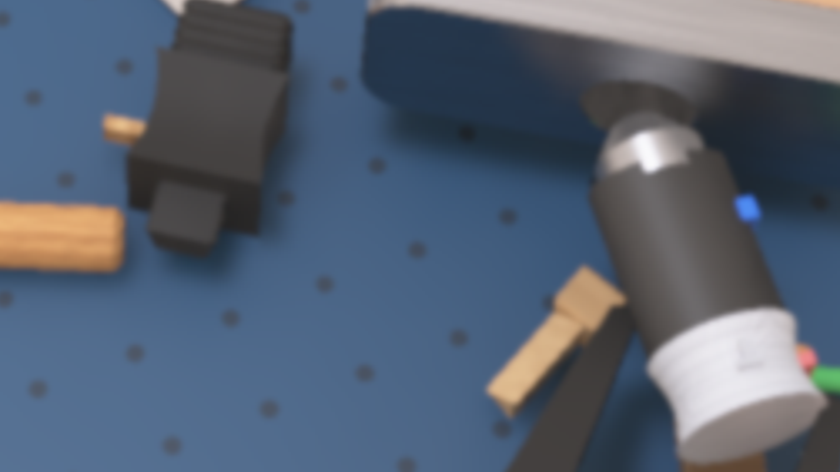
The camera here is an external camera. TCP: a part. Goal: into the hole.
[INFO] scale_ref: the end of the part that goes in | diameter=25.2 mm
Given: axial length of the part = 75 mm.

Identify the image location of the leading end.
(634, 123)
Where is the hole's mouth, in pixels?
(638, 110)
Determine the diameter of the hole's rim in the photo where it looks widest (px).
114 px
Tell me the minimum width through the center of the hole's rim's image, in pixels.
56 px
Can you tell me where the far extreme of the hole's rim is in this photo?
(634, 137)
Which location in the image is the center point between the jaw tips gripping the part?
(729, 360)
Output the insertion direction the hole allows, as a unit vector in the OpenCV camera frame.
[0.20, -0.77, 0.60]
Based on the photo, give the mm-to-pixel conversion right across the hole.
4.4
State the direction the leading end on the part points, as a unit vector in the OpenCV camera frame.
[-0.26, -0.77, 0.58]
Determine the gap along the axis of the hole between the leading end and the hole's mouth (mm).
3 mm
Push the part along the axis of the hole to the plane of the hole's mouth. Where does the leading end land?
(636, 114)
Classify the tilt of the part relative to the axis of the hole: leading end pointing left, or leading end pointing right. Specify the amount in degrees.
left, 26 degrees
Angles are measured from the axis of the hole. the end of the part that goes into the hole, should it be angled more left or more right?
right
